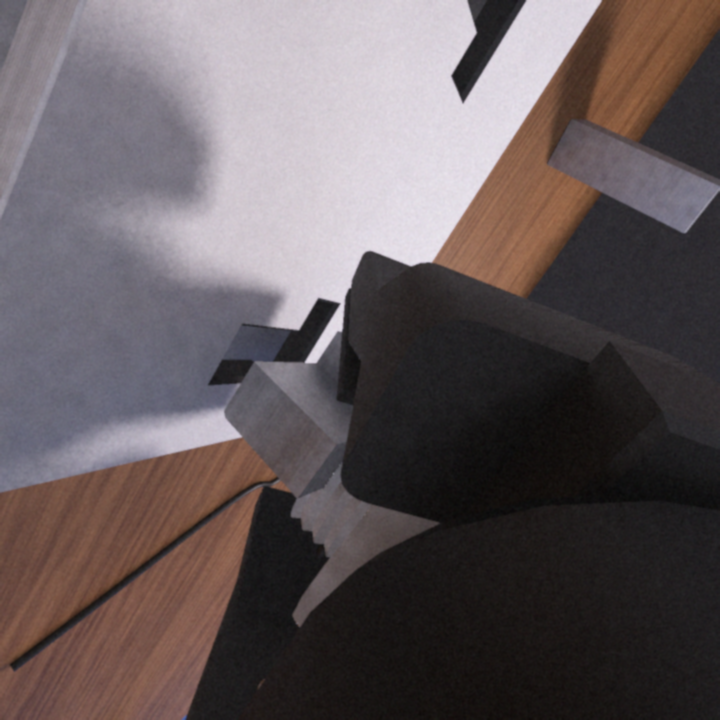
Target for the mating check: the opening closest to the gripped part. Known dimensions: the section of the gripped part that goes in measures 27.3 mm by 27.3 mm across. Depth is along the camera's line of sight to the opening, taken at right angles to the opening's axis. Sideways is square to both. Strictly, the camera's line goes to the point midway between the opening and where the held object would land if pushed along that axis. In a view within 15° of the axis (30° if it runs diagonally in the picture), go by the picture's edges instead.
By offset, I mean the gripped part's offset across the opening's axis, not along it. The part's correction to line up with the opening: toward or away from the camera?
Away

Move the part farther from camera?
Yes

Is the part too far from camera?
No

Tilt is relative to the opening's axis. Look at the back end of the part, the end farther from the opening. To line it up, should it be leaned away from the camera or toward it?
Away

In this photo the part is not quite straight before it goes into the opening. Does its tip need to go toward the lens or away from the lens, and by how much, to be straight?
Toward the lens, 2°

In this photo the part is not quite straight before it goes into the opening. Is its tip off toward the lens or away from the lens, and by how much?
Away from the lens, 2°

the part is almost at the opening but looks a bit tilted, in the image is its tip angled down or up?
its tip is angled up.

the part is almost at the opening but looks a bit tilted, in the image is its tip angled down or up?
its tip is angled up.

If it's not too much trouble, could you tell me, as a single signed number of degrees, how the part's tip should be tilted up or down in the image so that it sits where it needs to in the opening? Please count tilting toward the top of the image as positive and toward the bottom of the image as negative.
-4°
